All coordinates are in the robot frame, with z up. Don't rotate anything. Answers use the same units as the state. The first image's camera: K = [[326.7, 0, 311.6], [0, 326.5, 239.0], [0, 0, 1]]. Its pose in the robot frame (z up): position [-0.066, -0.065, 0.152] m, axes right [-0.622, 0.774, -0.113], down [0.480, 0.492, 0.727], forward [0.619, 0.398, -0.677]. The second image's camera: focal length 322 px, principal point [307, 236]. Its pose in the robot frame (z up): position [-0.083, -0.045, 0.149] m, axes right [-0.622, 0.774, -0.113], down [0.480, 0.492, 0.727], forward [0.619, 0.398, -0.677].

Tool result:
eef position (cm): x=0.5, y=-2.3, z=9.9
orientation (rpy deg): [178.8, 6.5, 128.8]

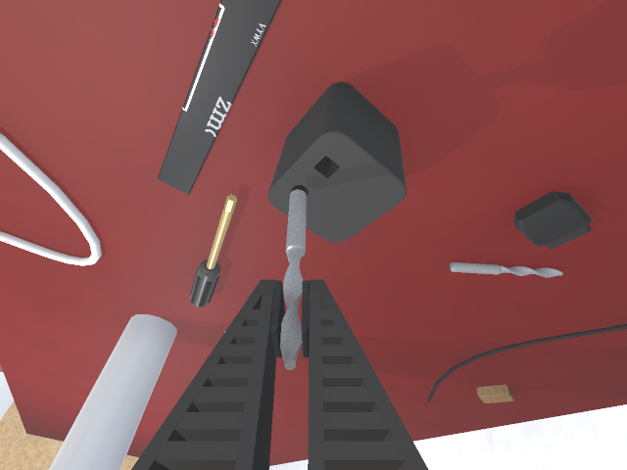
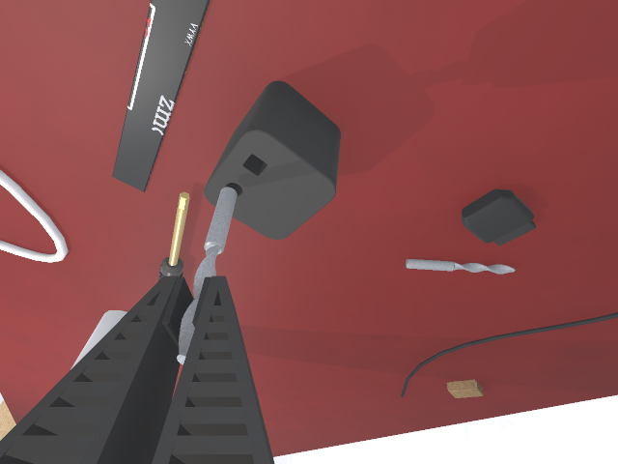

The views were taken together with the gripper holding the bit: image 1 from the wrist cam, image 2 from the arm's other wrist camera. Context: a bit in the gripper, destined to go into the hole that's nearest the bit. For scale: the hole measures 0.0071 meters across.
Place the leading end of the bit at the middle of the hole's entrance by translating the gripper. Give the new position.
x=0.8, y=-2.1, z=9.3
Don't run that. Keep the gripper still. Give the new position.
x=0.5, y=-2.3, z=9.9
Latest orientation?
[178.8, 6.5, 128.8]
